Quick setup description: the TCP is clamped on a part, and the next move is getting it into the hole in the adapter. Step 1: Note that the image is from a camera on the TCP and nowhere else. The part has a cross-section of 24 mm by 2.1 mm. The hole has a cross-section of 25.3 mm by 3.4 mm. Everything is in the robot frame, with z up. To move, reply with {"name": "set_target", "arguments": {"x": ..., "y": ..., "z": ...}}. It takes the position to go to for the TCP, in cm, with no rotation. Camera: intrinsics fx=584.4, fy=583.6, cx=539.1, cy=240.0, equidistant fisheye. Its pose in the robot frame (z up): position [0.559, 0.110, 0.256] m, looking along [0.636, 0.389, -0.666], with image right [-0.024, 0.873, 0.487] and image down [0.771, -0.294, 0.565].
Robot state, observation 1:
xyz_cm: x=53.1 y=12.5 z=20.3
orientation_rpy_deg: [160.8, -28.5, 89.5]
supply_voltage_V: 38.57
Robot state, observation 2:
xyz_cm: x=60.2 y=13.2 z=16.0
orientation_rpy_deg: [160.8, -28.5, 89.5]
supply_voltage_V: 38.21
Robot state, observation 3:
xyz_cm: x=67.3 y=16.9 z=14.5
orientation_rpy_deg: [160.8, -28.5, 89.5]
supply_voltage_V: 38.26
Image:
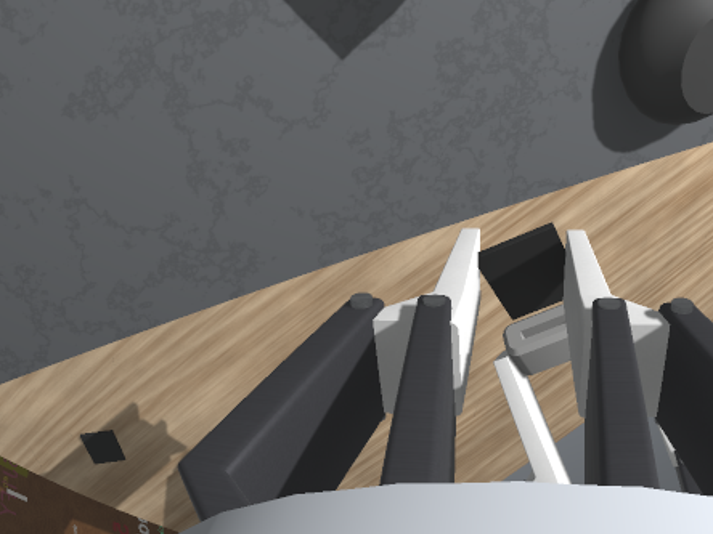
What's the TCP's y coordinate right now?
16.9 cm
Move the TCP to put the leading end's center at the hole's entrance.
{"name": "set_target", "arguments": {"x": 68.3, "y": 17.3, "z": 14.5}}
